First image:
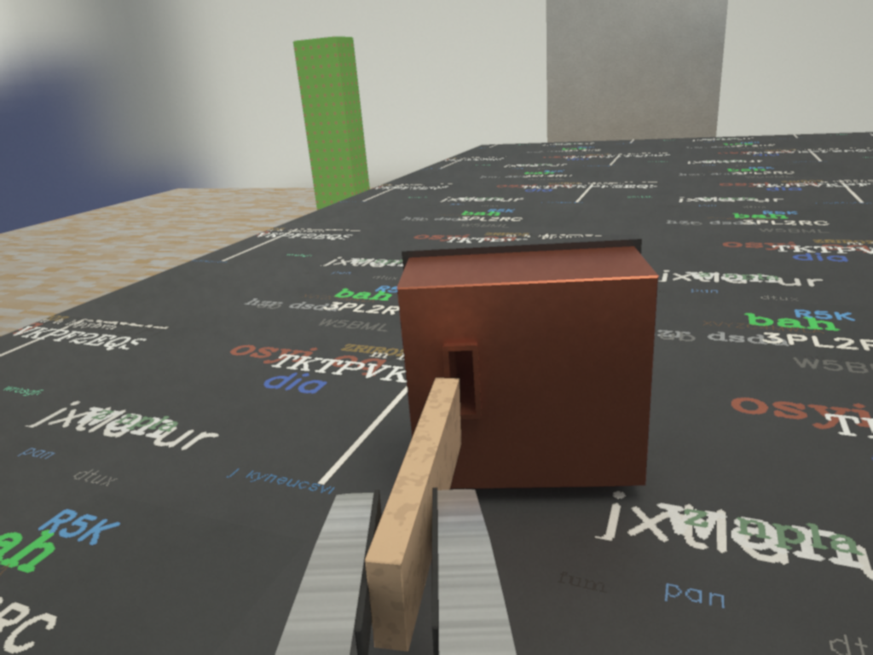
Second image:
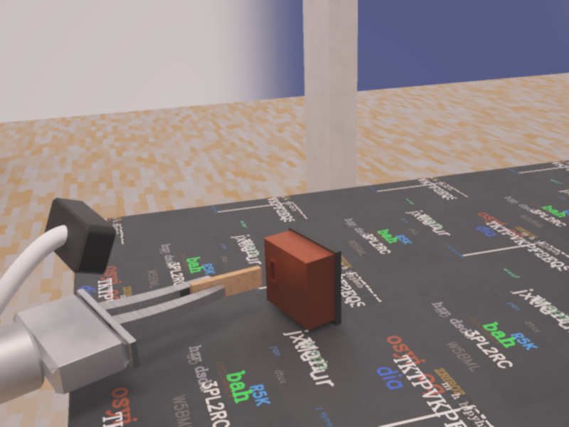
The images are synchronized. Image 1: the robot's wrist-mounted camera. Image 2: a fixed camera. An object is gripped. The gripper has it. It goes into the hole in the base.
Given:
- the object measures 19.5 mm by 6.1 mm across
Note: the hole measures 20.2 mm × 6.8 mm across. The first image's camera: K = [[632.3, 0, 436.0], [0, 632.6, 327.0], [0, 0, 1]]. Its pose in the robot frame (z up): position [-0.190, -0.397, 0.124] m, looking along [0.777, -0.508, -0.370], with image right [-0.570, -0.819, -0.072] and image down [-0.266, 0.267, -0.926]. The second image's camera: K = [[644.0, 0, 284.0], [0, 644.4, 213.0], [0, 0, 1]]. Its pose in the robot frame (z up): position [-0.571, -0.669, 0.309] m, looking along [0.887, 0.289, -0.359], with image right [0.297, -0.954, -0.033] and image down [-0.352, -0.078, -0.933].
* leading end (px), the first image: [448, 411]
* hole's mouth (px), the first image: [462, 383]
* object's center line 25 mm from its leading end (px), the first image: [432, 464]
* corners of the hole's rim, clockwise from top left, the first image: [448, 351], [472, 350], [476, 414], [452, 415]
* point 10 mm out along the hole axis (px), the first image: [461, 400]
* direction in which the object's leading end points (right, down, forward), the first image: [0.17, -0.37, 0.91]
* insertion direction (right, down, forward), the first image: [0.07, -0.38, 0.92]
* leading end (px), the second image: [260, 276]
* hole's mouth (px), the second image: [272, 271]
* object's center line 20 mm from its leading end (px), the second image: [240, 281]
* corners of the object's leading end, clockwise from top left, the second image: [258, 265], [261, 268], [261, 286], [259, 284]
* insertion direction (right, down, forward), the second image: [0.83, -0.22, 0.51]
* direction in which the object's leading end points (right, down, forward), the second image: [0.88, -0.19, 0.43]
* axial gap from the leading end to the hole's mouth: 11.5 mm
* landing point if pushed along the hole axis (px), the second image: [270, 272]
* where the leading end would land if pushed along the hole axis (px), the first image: [451, 390]
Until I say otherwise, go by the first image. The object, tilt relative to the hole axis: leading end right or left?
right
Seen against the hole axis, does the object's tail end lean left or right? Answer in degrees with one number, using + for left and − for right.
5.7
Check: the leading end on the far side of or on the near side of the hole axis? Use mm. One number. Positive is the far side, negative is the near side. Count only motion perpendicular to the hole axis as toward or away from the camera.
2.7
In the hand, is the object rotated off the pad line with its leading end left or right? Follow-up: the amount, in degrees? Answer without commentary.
10.2° right
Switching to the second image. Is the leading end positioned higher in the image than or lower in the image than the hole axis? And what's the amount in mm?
0.3 mm lower
